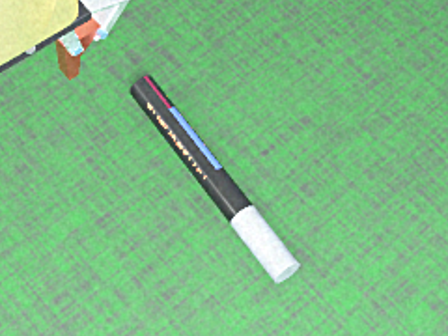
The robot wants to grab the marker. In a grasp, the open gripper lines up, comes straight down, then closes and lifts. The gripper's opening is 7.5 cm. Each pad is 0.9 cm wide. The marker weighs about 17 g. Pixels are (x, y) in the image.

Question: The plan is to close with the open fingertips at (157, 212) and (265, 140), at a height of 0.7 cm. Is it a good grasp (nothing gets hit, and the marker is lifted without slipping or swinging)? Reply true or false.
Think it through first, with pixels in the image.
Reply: Way in: clear.
The fingers overlap it by 0.9 cm from their tips.
Width at the pads: 1.5 cm
Once gripped, the pads press on it head-on.
Weight: about 17 g
Center of mass: (211, 175), 0.0 cm horizontally from the middle of where it's gripped
The pads can hold that.
Answer: true
